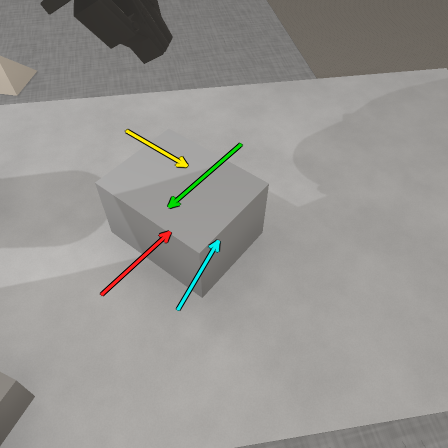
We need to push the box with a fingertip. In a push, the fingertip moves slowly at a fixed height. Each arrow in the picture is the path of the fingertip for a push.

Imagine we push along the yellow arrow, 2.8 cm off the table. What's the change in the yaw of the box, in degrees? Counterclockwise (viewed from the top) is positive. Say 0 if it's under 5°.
-9
